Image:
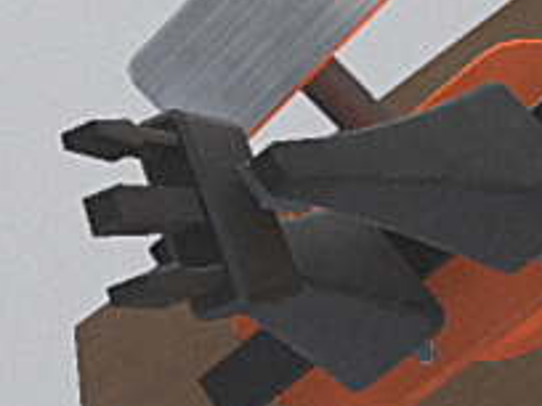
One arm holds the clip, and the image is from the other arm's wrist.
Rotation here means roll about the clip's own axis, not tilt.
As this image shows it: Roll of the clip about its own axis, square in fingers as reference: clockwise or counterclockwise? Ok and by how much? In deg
Clockwise, 18°
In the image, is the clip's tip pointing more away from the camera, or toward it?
Toward
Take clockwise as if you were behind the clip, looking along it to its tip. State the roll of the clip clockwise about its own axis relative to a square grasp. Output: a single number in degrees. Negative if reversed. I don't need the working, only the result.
-18
